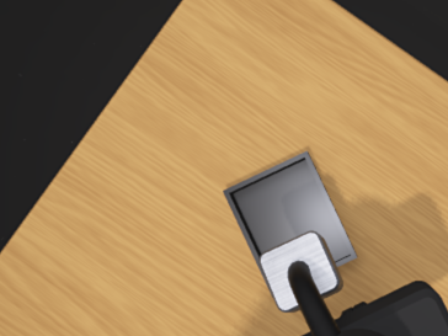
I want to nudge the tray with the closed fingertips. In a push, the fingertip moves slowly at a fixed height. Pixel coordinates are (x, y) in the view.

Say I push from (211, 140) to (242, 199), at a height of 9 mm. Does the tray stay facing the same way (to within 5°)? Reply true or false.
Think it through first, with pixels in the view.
In the view, it goes mostly down.
The center of mass is at (291, 223).
The push's line passes left of the center of mass.
Pushing down, left of the center of mass, turns it counterclockwise.
Answer: false
